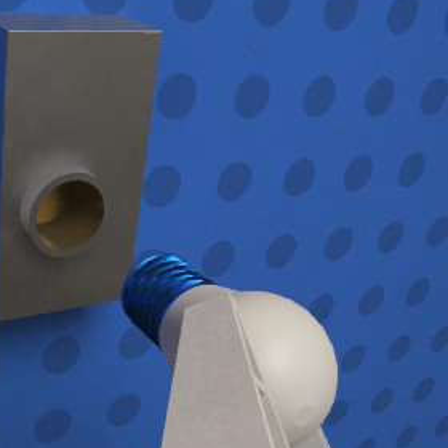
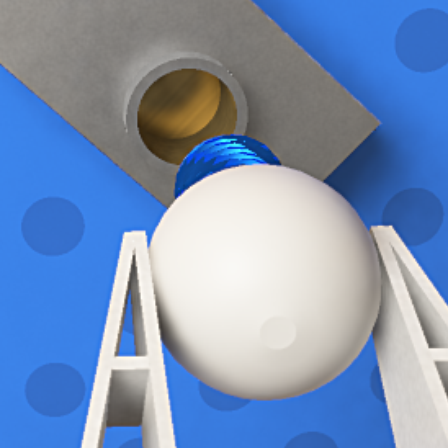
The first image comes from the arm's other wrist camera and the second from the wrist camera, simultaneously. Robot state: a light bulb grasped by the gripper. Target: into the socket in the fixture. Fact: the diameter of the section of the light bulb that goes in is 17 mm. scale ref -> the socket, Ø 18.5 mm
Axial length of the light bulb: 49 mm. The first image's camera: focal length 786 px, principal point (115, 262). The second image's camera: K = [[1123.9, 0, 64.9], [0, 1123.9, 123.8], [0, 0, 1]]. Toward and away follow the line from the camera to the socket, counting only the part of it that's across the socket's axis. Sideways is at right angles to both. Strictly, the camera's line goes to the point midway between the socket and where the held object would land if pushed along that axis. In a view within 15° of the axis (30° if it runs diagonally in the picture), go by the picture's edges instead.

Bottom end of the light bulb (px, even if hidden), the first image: (155, 288)
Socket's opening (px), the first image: (71, 215)
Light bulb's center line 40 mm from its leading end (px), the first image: (270, 387)
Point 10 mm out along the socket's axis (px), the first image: (89, 232)
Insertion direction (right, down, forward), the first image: [-0.48, -0.43, 0.76]
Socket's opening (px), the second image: (187, 117)
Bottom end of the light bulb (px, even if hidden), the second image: (229, 185)
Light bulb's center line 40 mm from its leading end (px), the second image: (266, 298)
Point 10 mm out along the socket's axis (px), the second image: (195, 133)
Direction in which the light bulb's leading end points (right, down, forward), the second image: [0.03, -0.27, 0.96]
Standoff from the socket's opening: 38.8 mm
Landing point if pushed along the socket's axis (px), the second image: (189, 116)
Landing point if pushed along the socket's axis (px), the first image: (73, 216)

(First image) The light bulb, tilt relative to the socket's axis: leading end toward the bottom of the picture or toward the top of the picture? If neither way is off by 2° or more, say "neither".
neither

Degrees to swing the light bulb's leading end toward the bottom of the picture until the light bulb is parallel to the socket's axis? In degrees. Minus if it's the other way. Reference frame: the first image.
-1

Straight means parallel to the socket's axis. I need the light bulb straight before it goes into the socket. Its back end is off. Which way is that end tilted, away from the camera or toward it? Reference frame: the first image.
Toward the camera.

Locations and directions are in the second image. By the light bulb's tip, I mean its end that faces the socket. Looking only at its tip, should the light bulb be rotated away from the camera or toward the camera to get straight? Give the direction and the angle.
Toward the camera, 2°
